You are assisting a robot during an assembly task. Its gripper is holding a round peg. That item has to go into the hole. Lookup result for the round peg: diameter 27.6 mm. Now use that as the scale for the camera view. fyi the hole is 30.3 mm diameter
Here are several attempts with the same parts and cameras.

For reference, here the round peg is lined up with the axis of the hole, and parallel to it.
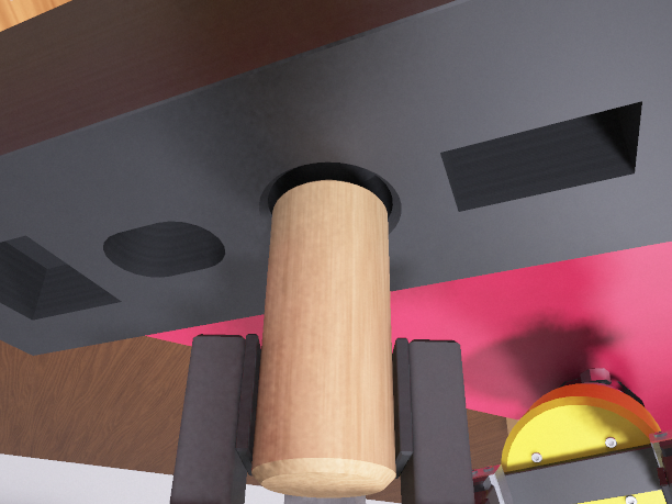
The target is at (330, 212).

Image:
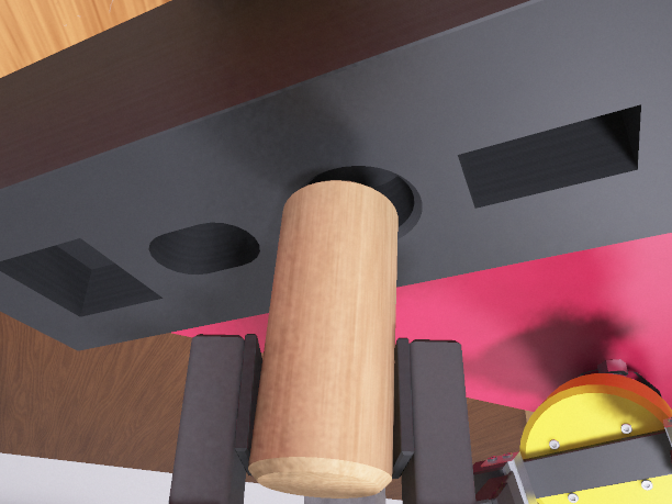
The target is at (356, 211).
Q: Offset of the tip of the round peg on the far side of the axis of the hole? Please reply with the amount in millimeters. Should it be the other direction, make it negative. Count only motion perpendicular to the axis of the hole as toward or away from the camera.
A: -10.3

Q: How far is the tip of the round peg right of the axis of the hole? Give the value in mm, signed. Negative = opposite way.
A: -4.1
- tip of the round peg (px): (340, 213)
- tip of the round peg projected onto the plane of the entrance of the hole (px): (341, 185)
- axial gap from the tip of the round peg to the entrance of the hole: 8.7 mm

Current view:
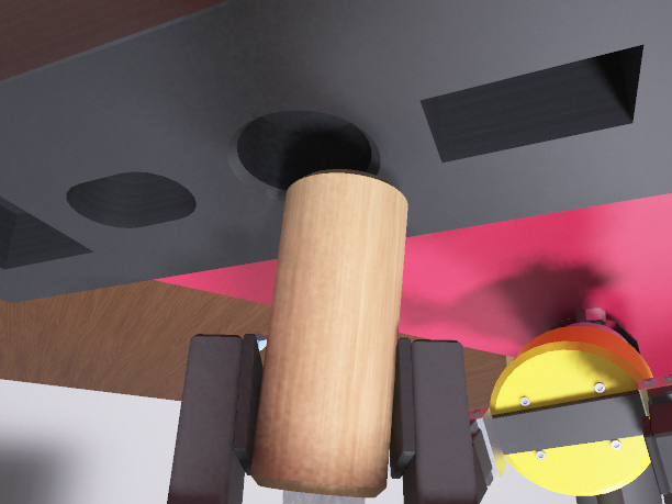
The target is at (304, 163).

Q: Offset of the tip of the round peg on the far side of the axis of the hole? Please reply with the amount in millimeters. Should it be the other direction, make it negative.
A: 3.2

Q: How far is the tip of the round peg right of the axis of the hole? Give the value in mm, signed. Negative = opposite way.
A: 10.0
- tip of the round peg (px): (347, 195)
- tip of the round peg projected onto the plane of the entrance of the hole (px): (347, 173)
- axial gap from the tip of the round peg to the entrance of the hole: 6.0 mm

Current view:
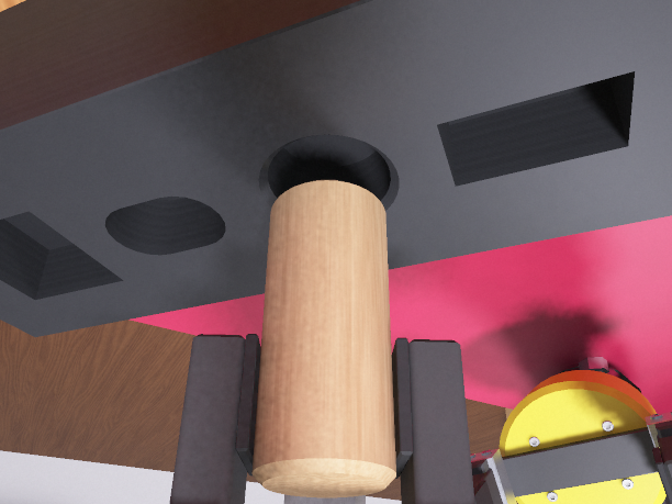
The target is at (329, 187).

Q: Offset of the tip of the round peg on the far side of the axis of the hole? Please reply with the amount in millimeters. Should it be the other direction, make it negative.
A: 0.9

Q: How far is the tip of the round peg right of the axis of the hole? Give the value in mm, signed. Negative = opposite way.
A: 0.0
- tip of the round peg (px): (328, 212)
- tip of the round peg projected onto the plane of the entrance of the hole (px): (328, 189)
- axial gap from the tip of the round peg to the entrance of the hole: 7.1 mm

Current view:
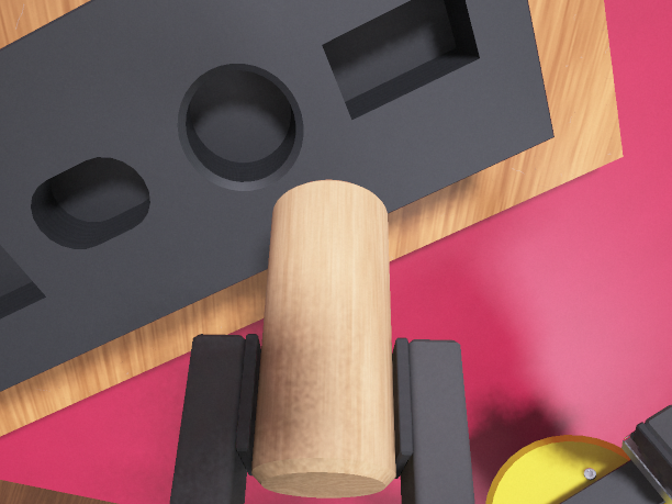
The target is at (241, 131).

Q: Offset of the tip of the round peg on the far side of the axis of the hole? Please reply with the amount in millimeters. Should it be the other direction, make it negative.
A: 14.0

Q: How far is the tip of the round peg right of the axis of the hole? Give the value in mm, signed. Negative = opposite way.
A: 18.0
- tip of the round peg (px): (330, 213)
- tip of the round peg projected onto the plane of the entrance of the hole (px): (314, 167)

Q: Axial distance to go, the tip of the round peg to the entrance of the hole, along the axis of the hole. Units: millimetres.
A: Can't tell exactly when looking along the axis: about 21 to 39 mm. A side view would help.

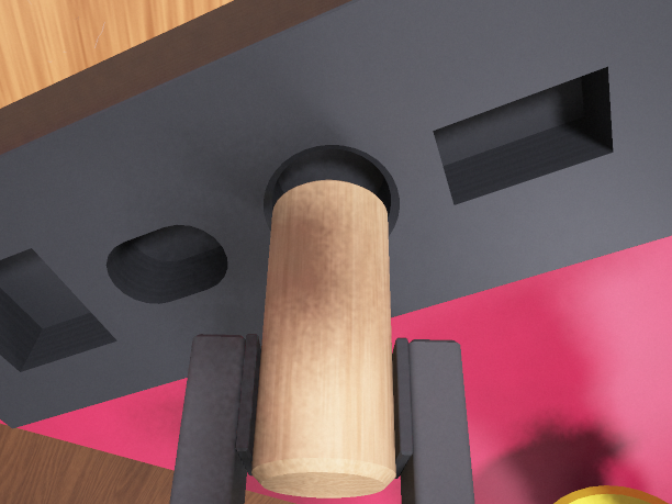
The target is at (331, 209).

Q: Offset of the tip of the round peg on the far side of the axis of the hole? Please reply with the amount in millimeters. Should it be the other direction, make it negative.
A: -2.6

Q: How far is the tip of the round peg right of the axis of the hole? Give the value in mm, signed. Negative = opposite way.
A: -0.4
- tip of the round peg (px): (330, 213)
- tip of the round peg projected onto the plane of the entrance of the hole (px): (330, 200)
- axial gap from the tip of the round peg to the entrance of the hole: 5.9 mm

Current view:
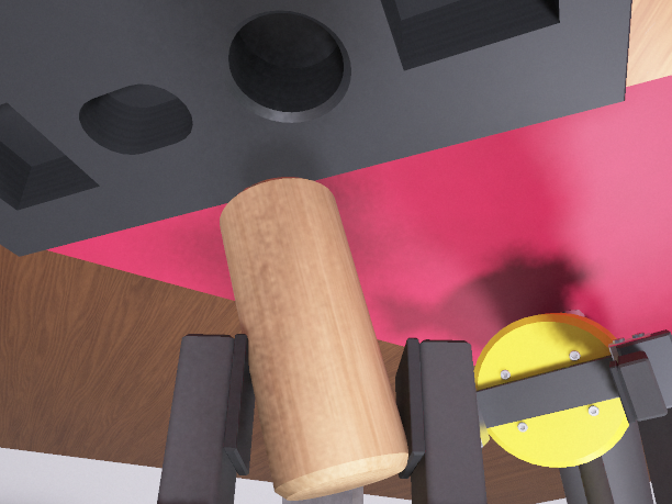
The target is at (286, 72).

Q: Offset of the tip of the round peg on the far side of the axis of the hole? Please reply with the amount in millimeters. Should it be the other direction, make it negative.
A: 4.0

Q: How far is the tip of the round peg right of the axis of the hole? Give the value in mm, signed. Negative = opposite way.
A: 0.4
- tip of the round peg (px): (276, 209)
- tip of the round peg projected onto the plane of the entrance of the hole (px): (286, 84)
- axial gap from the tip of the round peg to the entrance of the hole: 41.8 mm

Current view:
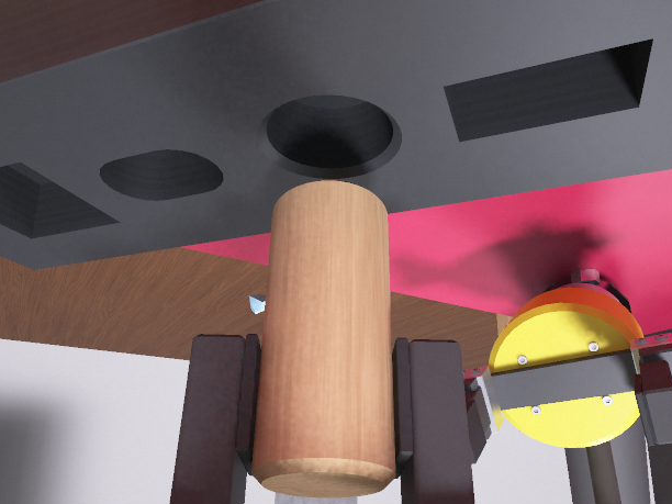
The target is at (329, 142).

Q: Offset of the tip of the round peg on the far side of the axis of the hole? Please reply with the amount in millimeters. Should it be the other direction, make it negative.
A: 5.9

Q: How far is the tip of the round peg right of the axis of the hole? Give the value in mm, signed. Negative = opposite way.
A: 0.3
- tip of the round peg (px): (330, 213)
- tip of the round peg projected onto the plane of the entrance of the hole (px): (330, 155)
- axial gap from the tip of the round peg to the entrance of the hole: 15.6 mm
